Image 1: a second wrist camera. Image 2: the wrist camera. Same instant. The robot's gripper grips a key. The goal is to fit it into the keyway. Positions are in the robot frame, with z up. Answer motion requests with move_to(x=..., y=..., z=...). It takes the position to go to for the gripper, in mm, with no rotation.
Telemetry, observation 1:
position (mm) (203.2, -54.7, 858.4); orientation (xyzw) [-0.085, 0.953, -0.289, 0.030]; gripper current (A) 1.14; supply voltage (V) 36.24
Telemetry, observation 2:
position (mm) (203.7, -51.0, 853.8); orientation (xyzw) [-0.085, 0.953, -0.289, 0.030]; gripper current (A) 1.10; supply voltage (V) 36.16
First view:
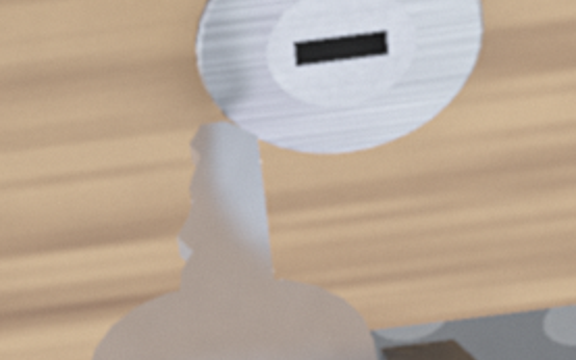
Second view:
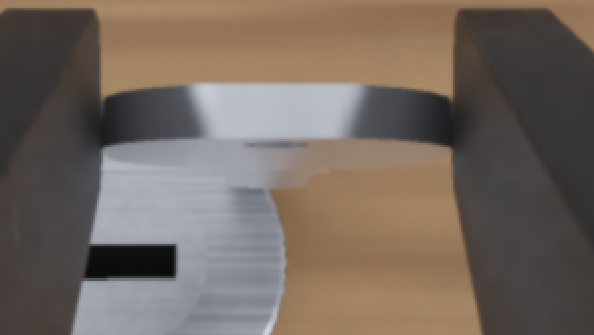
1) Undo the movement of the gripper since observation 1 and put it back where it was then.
move_to(x=203.2, y=-54.7, z=858.4)
